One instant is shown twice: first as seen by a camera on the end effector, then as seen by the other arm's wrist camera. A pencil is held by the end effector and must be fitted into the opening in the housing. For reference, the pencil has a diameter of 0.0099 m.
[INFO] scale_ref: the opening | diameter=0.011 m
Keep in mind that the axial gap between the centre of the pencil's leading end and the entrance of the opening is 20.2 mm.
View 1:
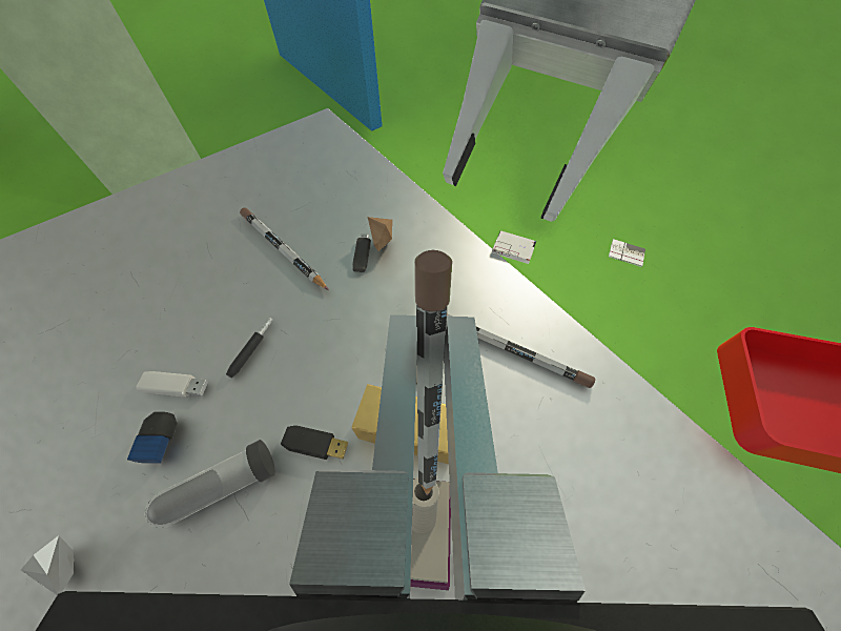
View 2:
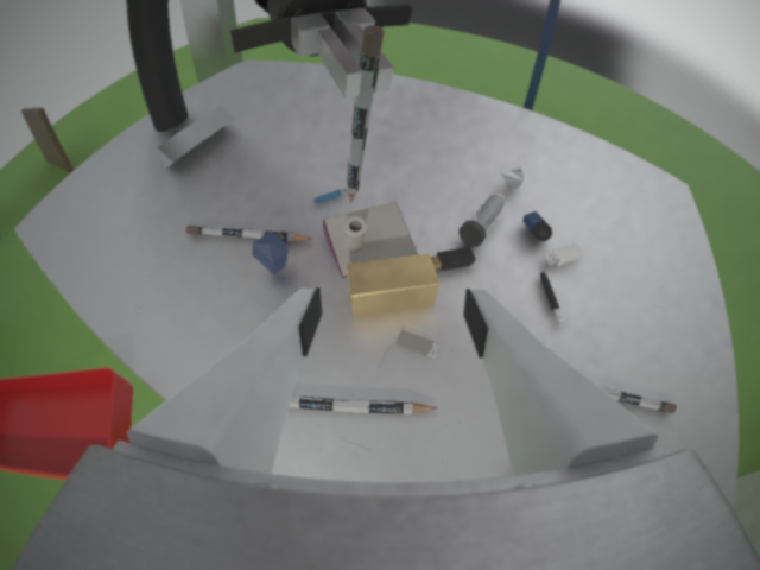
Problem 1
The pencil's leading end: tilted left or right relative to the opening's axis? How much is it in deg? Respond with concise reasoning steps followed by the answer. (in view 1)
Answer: Leading end at (427, 494)
50 mm back along its center line: (428, 447)
If it were straight, that would be at (431, 441)
The difference has a component of 2.1 px left
At about 2.27 px/mm, that's 2.1 / 2.27 = 0.9 mm
Its back end leans asin(0.9 / 50) = 1° that way, so its leading end points right
=> right, 1°
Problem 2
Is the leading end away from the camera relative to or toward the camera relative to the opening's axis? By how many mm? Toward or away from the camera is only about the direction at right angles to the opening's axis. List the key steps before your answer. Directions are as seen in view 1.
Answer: View 1: leading end at (427, 494), opening at (423, 491)
View 2: leading end at (350, 203), opening at (355, 226)
Let g be the gap along the axis, d the offset away from view 1's camera, and s the offset to the right in view 1
s ≈ 2.1 mm
In view 1 it looks -1.3 mm out along the axis: 0.43 g + 0.9 d - 0.01 s = -1.3
In view 2 it looks 17.3 mm out along the axis: 0.47 g - 0.79 d - 0.4 s = 17.3
Solving: g = 20.1 mm, d = -11.0 mm
=> toward, 11.0 mm
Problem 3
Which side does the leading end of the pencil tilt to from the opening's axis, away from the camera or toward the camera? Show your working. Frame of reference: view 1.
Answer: If it were straight, the pencil would be seen about 25° from end-on
It's seen about 22° from end-on
Its back end leans 25 - 22 = 3° toward the camera, so its leading end points away from the camera
=> away
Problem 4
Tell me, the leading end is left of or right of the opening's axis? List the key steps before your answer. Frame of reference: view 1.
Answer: Leading end at (427, 494), opening at (423, 491)
Gap along the axis ≈ 20.2 mm
Pushed straight in, it lands at (426, 511)
Its miss has a component of 3.7 px right
Scale that way ≈ 1.74 px/mm
Offset = 3.7 / 1.74 = 2.1 mm
=> right
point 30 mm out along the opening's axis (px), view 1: (425, 464)
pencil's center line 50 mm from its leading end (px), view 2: (355, 161)
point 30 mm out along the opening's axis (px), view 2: (358, 207)
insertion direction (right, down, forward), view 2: [-0.15, 0.29, 0.94]
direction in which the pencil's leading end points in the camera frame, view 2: [-0.14, 0.36, 0.92]
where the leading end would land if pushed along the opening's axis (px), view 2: (349, 215)
